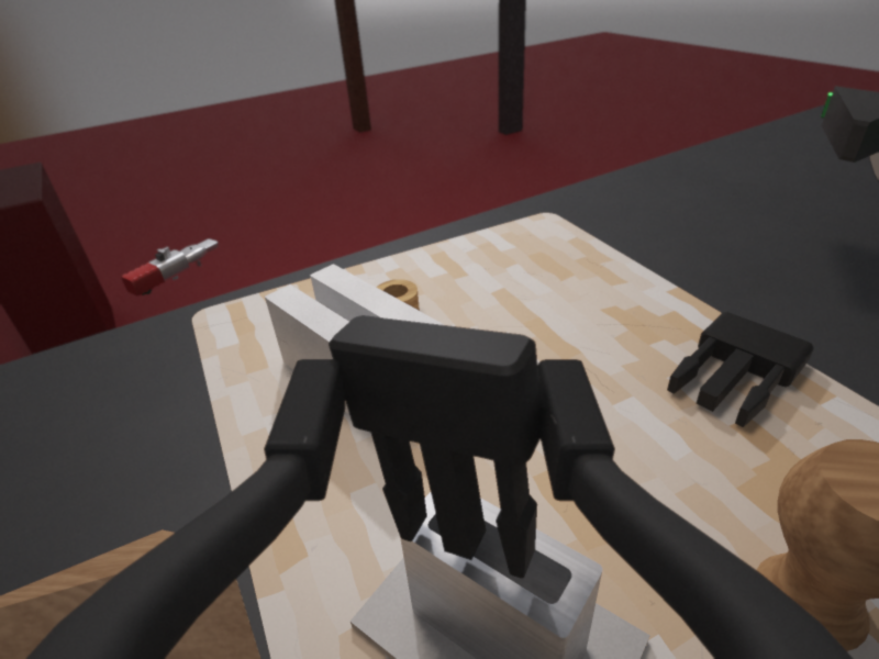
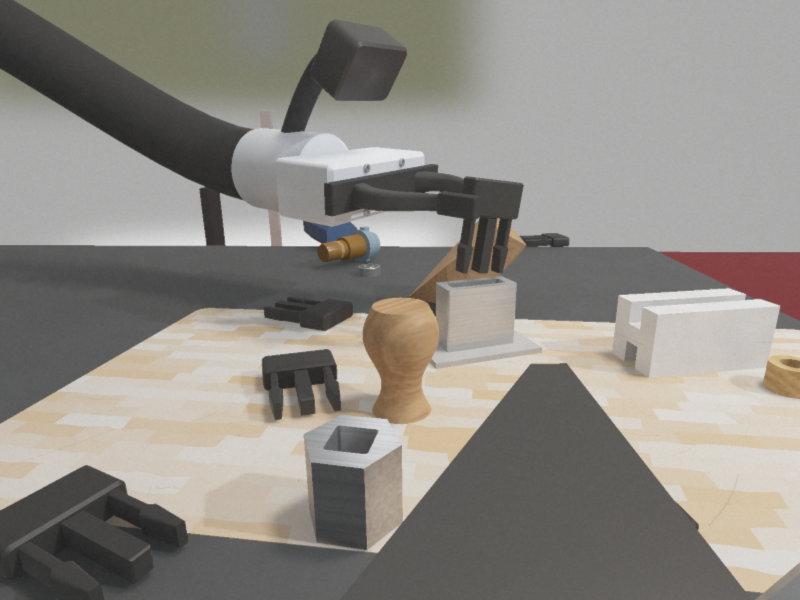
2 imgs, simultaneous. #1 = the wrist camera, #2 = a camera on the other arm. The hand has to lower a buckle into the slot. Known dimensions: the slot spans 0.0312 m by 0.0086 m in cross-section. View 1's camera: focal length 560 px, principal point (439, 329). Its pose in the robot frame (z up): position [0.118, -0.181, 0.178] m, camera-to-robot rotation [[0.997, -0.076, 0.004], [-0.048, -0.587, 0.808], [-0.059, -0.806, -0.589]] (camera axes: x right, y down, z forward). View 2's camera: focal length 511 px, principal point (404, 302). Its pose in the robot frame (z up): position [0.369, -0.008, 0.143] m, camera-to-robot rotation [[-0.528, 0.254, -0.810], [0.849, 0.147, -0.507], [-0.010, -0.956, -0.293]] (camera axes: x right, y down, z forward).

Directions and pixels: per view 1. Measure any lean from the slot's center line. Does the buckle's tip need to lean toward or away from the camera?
It needs to lean away from the camera.

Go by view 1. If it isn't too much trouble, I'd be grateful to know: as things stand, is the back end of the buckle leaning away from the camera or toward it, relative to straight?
Away

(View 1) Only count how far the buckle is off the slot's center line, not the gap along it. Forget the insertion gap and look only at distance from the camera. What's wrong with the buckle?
Too close to the camera.

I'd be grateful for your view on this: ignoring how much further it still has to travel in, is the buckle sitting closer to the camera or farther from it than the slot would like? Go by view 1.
closer

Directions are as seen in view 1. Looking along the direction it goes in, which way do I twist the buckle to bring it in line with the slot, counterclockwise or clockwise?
Twist it 11° clockwise.

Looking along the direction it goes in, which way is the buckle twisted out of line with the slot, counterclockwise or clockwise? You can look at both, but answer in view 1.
It's twisted 11° counterclockwise out of line.

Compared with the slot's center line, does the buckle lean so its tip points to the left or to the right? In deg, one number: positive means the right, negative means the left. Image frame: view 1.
+6

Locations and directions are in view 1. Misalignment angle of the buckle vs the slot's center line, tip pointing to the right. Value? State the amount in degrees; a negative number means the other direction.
+6

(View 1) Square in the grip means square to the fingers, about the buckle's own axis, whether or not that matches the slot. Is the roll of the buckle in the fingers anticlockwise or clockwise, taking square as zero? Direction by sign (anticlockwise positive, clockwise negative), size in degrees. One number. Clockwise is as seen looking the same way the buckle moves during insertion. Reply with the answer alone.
-27

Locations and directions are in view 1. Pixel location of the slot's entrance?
(496, 548)

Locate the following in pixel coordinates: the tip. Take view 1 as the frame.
(465, 542)

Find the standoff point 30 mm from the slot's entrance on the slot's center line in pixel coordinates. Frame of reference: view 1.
(496, 449)

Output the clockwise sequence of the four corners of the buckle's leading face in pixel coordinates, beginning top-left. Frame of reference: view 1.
(416, 511), (536, 547), (523, 579), (399, 538)

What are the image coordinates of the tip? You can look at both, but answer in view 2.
(479, 271)

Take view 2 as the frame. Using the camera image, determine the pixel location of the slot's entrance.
(476, 283)

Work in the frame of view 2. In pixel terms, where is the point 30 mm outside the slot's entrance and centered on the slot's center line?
(478, 226)

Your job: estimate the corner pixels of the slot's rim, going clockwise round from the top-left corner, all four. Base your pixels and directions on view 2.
(446, 283), (498, 278), (506, 282), (452, 287)

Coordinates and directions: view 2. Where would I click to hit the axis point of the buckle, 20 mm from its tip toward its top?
(485, 235)

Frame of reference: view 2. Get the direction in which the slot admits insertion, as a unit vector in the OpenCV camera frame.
[0.01, 0.96, 0.29]

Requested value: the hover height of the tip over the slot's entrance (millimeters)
4.6 mm

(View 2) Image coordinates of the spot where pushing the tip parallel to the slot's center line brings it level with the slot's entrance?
(479, 280)

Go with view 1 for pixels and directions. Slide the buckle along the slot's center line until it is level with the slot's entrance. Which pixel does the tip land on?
(466, 555)
